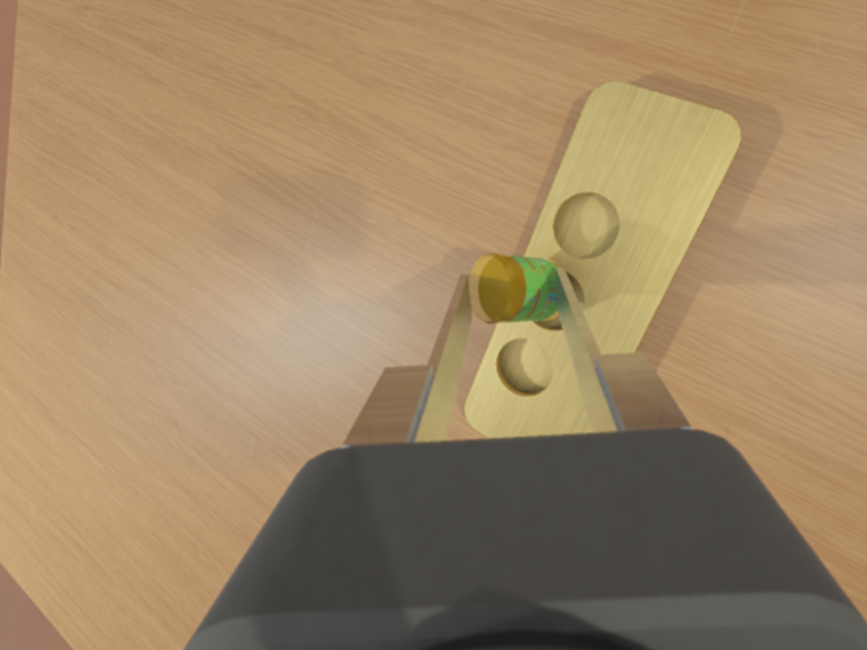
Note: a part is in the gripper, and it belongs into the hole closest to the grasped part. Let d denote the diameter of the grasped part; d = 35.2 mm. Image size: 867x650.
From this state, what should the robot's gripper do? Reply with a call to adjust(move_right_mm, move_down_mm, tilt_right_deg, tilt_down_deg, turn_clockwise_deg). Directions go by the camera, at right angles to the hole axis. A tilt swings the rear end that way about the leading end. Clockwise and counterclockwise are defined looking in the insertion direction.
adjust(2.3, 7.2, 25, 5, 0)
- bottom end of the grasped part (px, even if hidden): [546, 289]
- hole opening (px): [553, 300]
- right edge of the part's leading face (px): [568, 290]
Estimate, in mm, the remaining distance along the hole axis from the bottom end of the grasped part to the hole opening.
Unclear when looking along the axis: roughly 3 to 27 mm. A side view would help.
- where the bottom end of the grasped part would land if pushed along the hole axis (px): [549, 288]
